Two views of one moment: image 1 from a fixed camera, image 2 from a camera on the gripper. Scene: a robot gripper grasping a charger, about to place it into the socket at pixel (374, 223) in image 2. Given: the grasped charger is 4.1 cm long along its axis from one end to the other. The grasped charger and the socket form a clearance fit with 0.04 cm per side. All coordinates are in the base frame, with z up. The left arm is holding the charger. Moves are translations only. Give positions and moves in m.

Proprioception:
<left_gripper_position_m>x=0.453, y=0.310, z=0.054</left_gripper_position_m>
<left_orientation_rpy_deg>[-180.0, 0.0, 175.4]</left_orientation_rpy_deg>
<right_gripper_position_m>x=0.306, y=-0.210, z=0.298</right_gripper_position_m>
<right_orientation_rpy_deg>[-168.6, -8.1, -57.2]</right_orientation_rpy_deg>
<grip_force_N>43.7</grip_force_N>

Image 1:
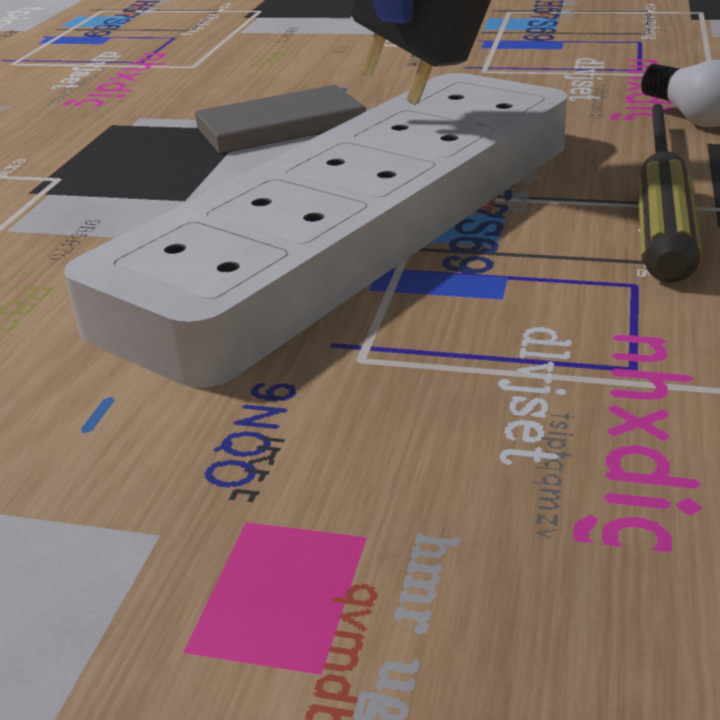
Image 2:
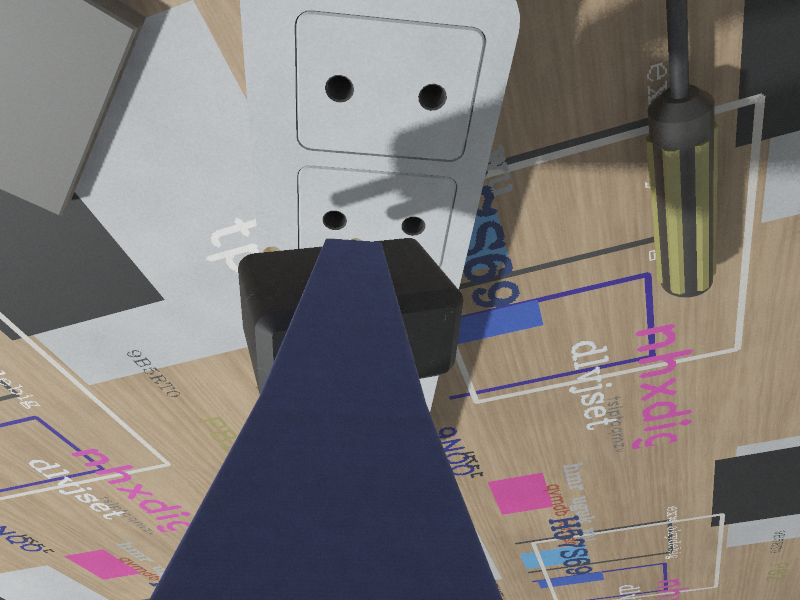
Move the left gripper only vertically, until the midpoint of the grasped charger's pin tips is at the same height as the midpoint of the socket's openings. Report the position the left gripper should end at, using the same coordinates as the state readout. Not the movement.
x=0.453, y=0.310, z=0.042
